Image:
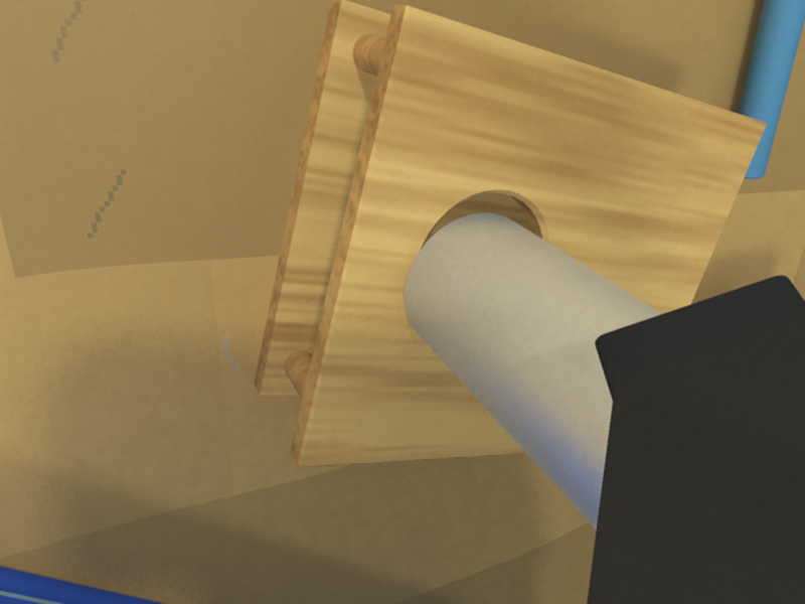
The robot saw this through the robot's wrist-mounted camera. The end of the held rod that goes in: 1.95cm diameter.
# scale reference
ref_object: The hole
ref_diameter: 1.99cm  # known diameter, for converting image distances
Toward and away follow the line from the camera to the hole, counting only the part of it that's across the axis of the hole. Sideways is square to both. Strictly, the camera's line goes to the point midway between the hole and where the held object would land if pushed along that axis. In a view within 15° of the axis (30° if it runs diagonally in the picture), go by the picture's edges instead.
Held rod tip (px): [471, 282]
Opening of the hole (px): [484, 266]
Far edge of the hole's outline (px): [528, 298]
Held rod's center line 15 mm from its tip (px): [535, 336]
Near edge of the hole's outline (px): [435, 231]
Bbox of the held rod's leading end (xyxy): [404, 212, 533, 346]
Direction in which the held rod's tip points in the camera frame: [-0.41, -0.44, 0.80]
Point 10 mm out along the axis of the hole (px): [528, 296]
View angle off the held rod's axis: 40°
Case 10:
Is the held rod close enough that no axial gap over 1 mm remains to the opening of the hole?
Yes
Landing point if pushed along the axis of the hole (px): [468, 281]
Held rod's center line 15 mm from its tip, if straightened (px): [538, 332]
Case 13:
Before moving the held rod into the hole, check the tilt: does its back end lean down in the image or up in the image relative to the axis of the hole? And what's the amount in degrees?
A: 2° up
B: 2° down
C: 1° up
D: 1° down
B
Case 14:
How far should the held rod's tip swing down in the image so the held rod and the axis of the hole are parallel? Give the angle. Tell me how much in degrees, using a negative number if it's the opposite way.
2
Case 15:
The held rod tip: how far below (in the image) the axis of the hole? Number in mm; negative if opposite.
2.8
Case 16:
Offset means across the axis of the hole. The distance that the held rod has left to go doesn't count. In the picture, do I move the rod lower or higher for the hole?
Move it higher in the picture.
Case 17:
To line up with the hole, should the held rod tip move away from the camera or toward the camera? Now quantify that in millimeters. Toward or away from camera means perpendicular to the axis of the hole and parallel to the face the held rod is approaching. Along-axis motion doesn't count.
0.8 mm away
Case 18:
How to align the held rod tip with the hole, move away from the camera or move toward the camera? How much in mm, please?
0.8 mm away
